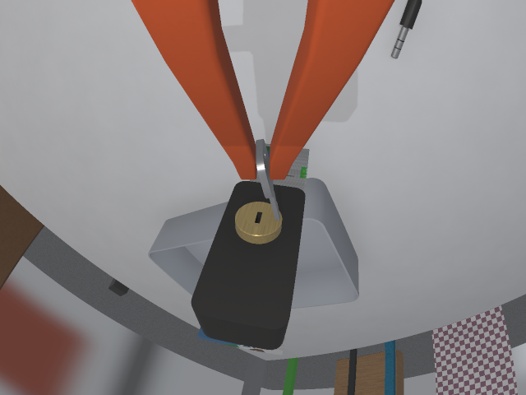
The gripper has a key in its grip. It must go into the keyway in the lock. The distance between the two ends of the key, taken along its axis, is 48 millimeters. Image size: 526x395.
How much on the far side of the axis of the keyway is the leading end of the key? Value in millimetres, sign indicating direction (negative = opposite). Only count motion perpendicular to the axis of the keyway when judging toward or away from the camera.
-1
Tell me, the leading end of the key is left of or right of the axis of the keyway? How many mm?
Right, 11 mm
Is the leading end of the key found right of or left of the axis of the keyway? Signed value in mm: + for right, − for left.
11
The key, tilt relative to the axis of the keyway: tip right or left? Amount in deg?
Right, 14°
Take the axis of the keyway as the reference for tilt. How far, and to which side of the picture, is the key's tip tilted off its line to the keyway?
14° to the right
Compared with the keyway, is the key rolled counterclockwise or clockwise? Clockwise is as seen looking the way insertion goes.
Counterclockwise
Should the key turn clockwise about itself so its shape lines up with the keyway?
Yes
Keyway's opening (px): [258, 217]
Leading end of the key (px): [278, 218]
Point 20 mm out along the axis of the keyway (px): [259, 191]
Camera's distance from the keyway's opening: 16.2 cm
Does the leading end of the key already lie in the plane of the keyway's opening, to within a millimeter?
Yes
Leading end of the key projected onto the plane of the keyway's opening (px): [278, 219]
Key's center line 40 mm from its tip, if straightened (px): [283, 160]
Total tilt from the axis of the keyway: 14°
